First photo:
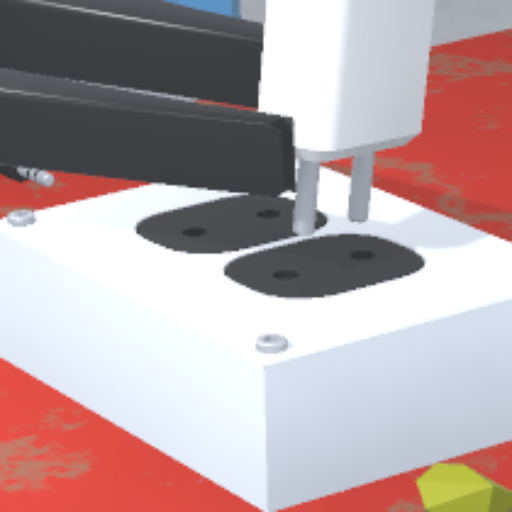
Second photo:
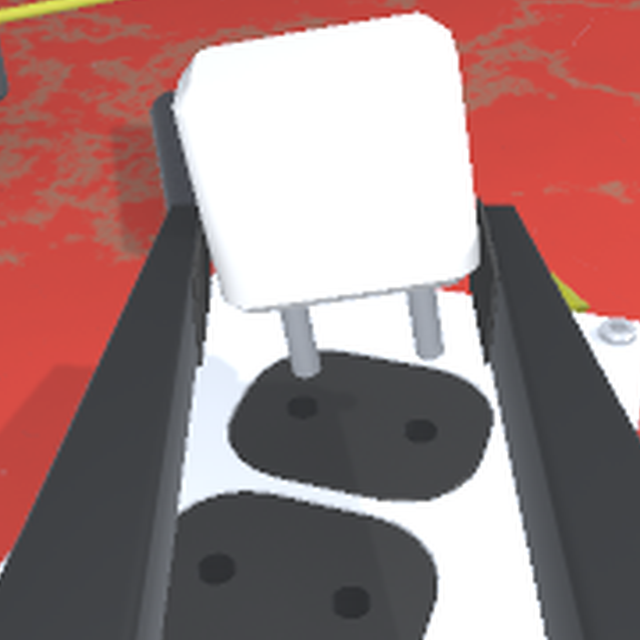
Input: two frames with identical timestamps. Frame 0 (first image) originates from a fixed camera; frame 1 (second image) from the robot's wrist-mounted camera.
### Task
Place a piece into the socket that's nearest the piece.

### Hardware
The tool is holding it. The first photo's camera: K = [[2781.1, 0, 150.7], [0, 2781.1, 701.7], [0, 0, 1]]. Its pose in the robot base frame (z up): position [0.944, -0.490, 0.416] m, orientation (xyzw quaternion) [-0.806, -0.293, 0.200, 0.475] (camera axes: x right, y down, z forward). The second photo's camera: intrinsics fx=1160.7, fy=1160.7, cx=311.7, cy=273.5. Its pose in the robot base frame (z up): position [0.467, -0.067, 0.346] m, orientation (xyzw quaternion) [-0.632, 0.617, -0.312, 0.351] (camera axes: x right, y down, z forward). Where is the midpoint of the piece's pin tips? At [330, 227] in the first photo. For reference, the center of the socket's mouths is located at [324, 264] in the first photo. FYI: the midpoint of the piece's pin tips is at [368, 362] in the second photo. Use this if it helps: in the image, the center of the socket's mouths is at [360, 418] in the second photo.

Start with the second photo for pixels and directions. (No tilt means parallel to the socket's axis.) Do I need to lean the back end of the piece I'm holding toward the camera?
Yes.
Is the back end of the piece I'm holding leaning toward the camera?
No.
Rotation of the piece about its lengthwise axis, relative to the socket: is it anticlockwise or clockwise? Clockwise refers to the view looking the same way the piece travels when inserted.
anticlockwise
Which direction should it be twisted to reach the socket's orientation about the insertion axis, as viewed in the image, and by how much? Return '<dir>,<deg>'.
clockwise,19.3
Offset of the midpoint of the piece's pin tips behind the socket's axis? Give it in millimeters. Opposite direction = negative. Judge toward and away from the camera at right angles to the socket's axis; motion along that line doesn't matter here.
2.7
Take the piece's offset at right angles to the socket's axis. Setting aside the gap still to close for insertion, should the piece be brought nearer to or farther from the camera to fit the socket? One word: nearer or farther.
nearer
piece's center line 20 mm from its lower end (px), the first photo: [340, 128]
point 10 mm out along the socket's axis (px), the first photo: [323, 217]
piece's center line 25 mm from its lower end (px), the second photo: [342, 222]
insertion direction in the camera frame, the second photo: [0.04, 0.83, 0.56]
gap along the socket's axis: 8.9 mm
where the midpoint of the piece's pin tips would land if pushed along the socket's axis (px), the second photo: [369, 407]
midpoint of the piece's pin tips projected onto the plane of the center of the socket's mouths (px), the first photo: [331, 269]
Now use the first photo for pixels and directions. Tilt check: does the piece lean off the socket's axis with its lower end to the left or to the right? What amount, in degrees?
left, 6.2°
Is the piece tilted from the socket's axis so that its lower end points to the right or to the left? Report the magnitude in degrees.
left, 6.2°
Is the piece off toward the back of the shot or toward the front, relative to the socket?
Toward the front
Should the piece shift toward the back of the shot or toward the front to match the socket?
Toward the back
